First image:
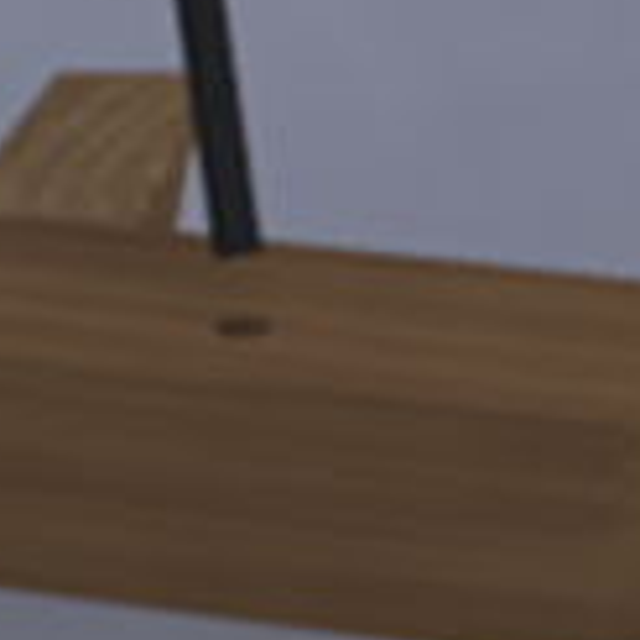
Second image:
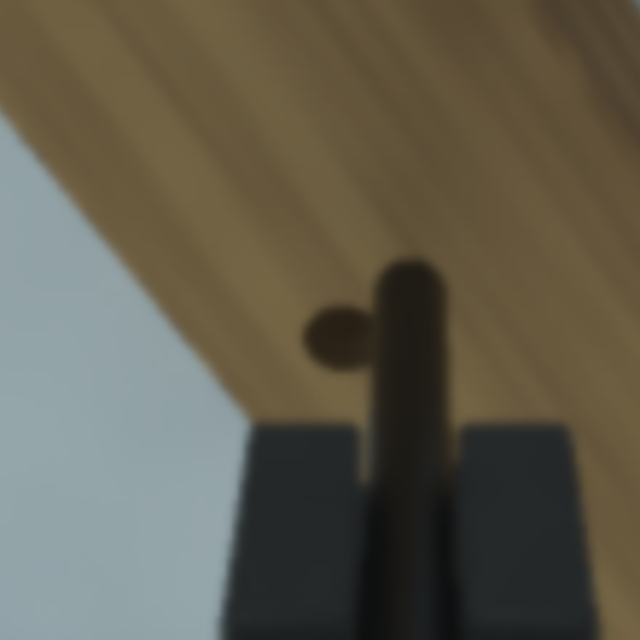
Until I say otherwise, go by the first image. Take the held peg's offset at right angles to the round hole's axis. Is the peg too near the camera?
No
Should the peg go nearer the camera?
Yes
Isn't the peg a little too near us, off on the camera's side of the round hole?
No
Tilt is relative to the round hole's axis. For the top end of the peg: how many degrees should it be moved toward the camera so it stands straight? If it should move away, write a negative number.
+11.3°
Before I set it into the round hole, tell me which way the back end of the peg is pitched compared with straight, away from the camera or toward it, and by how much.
Away from the camera by 11.3°
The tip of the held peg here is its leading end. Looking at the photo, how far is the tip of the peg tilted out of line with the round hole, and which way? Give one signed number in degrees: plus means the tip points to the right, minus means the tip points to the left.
6.0°
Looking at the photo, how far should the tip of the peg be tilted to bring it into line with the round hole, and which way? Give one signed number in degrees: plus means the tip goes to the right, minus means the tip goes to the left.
-6.0°
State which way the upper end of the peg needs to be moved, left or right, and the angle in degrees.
Right, 6.0 degrees
